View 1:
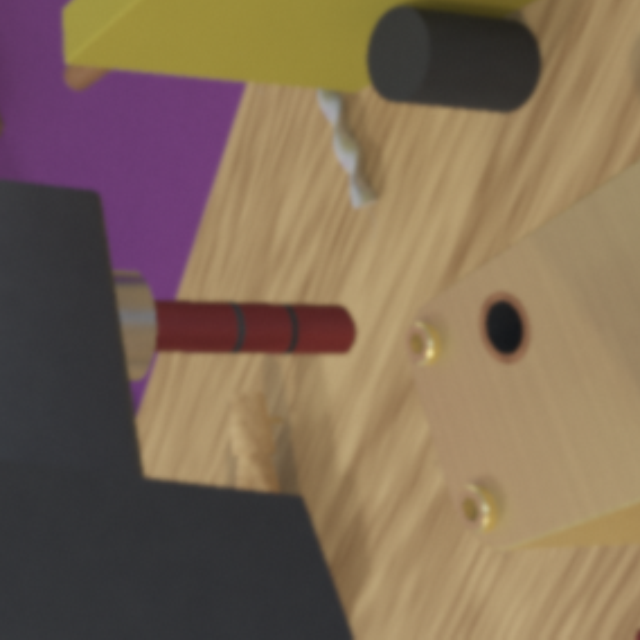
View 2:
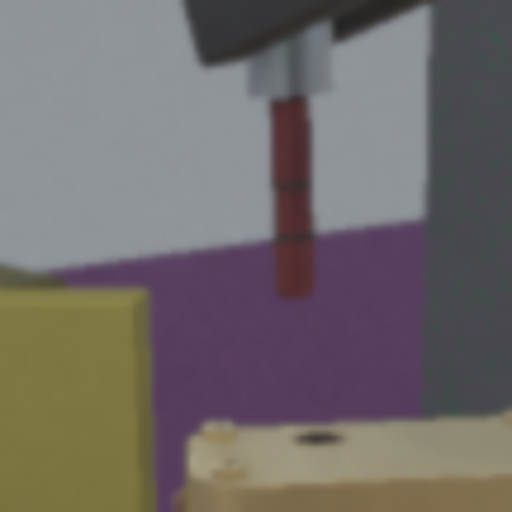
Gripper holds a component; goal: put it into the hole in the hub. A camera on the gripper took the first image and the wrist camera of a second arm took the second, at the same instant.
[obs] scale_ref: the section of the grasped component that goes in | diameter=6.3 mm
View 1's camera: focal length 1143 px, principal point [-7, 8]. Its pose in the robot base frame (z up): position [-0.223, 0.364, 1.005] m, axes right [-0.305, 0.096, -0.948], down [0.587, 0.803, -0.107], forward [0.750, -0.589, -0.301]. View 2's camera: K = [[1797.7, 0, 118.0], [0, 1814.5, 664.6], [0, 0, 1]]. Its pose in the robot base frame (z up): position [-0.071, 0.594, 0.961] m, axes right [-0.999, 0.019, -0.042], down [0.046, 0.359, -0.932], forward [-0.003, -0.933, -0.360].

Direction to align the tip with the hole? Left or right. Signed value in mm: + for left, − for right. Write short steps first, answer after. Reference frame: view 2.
Tip at [295, 297], hole at [317, 438]
Gap along the axis ≈ 22.2 mm
Pushed straight in, it lands at [296, 439]
Its miss has a component of 21.3 px left
Scale that way ≈ 6.31 px/mm
Offset = 21.3 / 6.31 = 3.4 mm
=> -3.4
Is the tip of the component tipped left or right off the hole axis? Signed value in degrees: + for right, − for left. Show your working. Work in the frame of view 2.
Tip at [295, 297]
30 mm back along its center line: [289, 93]
If it were straight, that would be at [294, 93]
The difference has a component of 4.8 px left
At about 6.74 px/mm, that's 4.8 / 6.74 = 0.7 mm
Its rear end leans asin(0.7 / 30) = 1° that way, so its tip points right
=> 1
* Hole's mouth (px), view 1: [504, 327]
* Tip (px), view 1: [346, 329]
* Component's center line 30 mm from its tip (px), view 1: [133, 325]
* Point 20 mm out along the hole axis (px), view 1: [376, 323]
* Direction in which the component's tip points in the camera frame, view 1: [0.95, 0.10, 0.28]
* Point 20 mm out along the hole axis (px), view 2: [317, 311]
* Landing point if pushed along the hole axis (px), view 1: [487, 333]
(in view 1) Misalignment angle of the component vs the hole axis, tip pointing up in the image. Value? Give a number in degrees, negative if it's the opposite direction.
0
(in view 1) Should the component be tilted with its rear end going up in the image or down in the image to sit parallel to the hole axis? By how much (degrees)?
0°
